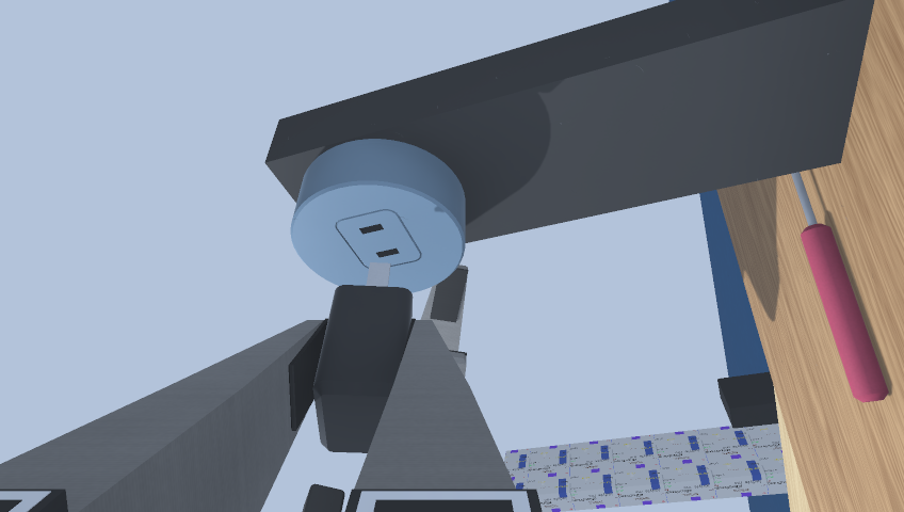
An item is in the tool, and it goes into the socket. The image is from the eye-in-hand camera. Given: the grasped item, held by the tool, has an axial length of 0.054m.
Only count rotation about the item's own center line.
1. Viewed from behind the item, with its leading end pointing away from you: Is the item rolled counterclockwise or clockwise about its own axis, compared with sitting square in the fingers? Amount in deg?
4° clockwise
